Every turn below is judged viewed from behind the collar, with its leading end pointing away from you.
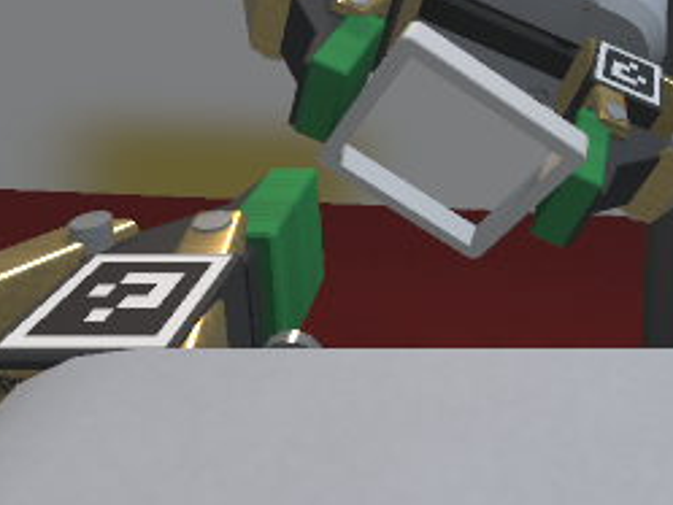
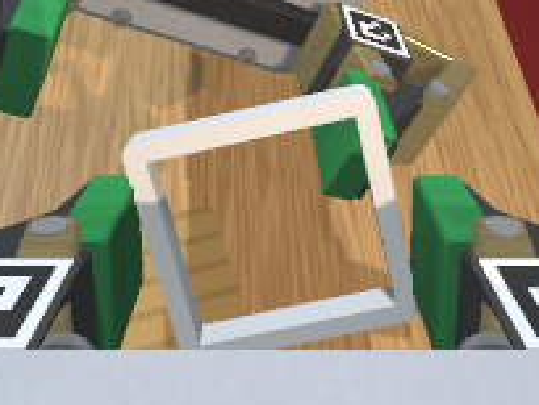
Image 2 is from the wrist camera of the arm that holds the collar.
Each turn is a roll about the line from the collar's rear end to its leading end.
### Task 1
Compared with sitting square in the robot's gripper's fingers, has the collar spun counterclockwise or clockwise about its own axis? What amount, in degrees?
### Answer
Counterclockwise, 13°
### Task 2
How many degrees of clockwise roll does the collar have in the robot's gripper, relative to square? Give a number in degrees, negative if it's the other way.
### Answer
-13
